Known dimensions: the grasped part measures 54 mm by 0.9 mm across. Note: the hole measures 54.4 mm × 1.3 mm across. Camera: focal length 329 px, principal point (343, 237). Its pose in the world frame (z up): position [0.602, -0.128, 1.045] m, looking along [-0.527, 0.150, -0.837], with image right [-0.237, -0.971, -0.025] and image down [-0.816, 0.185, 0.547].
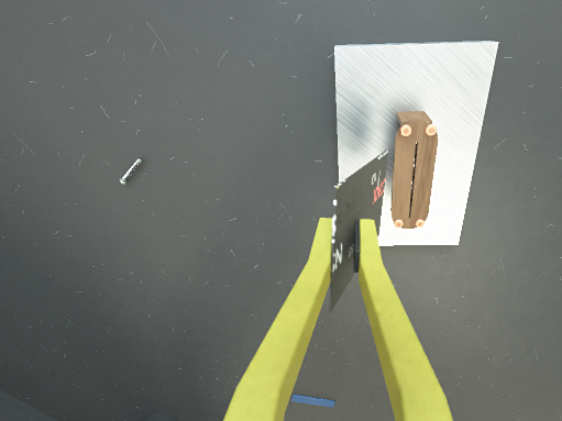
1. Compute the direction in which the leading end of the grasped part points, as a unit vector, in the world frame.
[-0.22, -0.26, -0.94]

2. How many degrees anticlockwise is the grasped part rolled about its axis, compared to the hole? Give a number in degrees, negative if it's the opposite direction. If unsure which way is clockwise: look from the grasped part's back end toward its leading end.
-3

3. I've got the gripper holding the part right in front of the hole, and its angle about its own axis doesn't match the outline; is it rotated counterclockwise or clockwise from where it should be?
It's rotated 3° clockwise from where it should be.

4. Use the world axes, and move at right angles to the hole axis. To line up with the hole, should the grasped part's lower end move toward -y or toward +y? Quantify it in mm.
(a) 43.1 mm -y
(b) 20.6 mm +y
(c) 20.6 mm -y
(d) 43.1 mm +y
c

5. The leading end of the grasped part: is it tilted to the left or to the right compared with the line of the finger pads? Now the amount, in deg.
Right, 18°

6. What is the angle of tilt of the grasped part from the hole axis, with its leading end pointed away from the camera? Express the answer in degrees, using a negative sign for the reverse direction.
14

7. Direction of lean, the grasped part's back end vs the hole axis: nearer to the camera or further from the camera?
Nearer

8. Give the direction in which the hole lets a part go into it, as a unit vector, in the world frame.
[0.00, 0.00, -1.00]

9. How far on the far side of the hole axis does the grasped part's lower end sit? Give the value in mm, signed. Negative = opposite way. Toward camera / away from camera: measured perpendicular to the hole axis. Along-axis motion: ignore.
-8.7

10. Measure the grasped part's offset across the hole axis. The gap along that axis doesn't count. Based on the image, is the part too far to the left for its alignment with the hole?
Yes
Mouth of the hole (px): (412, 182)
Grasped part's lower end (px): (383, 194)
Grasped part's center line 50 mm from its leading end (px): (359, 222)
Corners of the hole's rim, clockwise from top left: (415, 143), (417, 143), (410, 216), (408, 216)
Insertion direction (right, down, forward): [0.03, -0.55, 0.84]
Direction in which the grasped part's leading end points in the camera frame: [0.33, -0.38, 0.86]
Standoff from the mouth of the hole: 21.6 mm
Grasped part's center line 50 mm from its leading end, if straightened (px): (390, 239)
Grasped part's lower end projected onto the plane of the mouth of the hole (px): (380, 180)
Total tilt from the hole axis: 20°
